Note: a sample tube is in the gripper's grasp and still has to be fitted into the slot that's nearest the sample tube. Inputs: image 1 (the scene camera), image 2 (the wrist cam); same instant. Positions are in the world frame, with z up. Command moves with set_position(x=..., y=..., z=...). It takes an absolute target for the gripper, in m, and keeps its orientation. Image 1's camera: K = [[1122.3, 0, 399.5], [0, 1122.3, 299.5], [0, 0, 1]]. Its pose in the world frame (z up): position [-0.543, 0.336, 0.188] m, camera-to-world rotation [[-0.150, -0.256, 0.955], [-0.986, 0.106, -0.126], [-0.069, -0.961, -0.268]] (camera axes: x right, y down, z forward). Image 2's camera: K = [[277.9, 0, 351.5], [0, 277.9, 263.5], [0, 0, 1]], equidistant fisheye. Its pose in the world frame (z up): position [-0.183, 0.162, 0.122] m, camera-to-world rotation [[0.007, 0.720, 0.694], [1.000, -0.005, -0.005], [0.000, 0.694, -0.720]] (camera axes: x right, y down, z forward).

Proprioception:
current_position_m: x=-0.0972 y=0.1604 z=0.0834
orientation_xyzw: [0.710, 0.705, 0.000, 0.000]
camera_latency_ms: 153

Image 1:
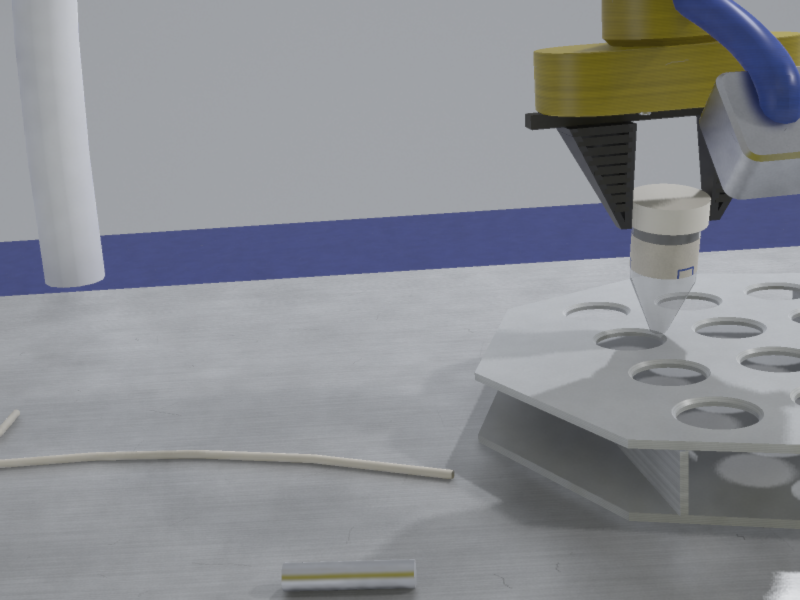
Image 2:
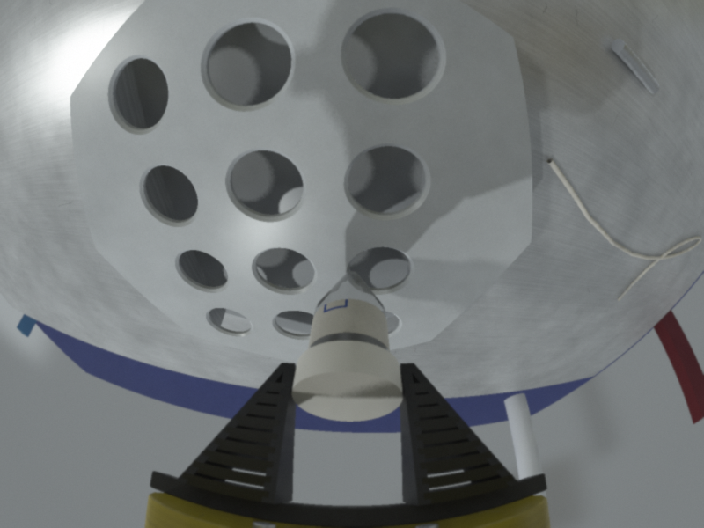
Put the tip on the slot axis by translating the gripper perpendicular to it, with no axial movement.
set_position(x=-0.0981, y=0.1740, z=0.0834)
